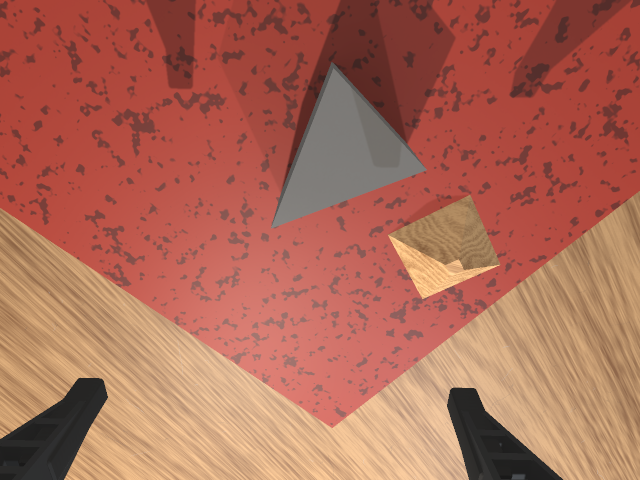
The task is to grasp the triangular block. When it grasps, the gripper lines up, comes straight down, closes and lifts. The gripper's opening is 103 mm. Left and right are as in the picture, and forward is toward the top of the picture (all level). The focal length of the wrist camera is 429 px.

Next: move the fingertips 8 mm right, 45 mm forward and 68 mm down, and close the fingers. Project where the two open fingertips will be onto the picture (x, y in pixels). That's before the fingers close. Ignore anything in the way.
[180, 177] and [437, 184]

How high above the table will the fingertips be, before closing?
12 mm

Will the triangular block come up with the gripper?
Yes.

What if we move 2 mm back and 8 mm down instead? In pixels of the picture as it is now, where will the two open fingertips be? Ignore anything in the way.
[119, 375] and [440, 384]

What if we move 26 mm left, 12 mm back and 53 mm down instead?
[108, 317] and [350, 323]

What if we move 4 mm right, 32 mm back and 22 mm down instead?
[161, 409] and [433, 416]

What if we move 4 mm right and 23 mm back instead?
[132, 441] and [449, 449]

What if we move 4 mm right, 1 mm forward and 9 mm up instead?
[104, 408] and [469, 418]

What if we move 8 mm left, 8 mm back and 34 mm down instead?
[130, 337] and [400, 344]

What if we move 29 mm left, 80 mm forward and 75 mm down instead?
[78, 83] and [348, 89]
